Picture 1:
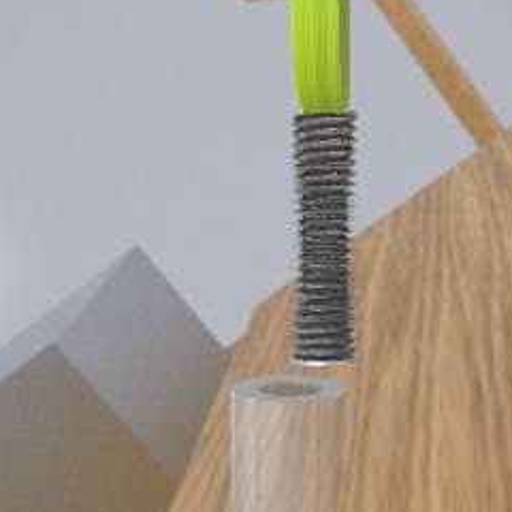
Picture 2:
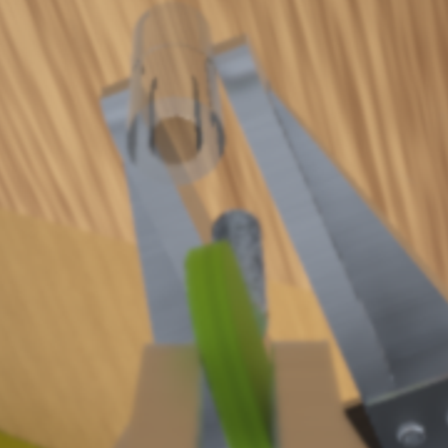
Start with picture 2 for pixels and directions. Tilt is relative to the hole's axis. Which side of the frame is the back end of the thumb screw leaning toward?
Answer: Left
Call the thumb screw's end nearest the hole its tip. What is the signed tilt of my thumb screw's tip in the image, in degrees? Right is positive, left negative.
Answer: 3°
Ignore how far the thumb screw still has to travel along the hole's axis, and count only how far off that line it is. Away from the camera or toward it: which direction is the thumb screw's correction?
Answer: Toward the camera.
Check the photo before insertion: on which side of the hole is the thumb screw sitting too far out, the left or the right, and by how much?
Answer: The right, 6.2 mm
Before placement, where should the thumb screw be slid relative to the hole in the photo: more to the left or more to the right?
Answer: It should be slid more to the left.
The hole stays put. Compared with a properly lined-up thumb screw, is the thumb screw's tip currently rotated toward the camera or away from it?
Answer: The tip is rotated 5° away from the camera.
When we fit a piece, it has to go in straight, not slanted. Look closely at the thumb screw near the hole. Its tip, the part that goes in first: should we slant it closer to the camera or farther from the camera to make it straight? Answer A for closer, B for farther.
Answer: A
